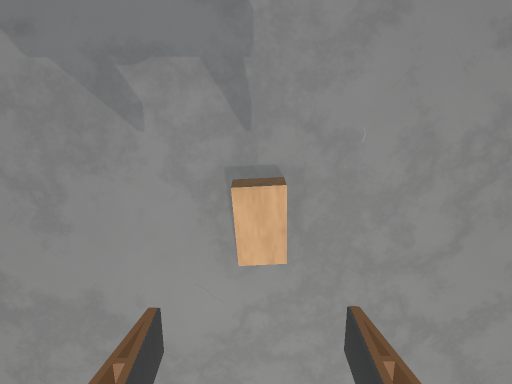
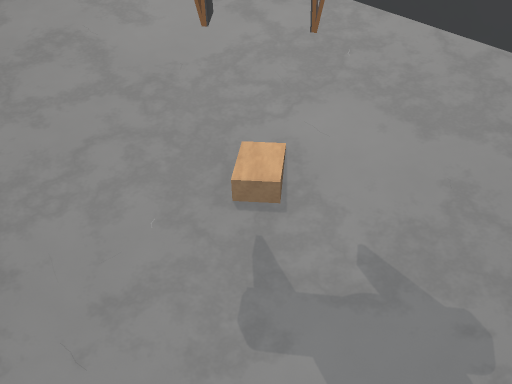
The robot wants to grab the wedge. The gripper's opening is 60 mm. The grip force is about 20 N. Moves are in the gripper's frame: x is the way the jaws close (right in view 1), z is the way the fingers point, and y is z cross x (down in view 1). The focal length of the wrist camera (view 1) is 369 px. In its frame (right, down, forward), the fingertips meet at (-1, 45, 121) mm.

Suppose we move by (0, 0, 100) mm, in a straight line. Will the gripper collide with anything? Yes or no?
No

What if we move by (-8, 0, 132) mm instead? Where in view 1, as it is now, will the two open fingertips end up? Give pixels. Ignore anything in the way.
(196, 204) and (286, 204)
